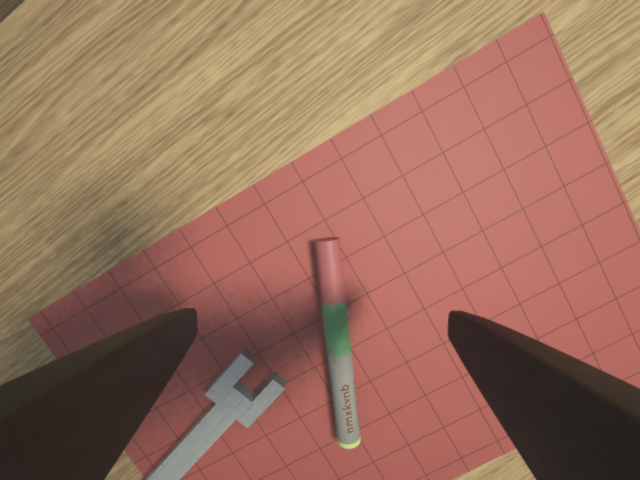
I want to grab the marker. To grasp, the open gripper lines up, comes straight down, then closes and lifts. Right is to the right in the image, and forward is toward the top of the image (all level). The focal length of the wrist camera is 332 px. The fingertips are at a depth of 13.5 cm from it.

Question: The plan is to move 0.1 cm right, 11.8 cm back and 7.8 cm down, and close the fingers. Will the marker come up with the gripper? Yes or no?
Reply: Yes
